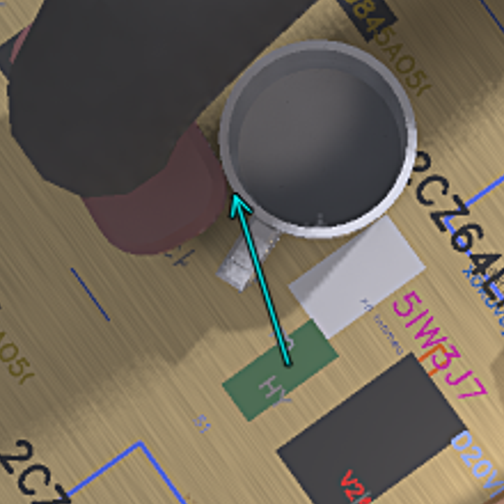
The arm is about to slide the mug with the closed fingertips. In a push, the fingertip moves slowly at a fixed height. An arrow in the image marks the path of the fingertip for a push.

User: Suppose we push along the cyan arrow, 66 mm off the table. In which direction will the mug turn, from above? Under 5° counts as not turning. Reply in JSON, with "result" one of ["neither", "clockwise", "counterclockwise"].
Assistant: {"result": "clockwise"}
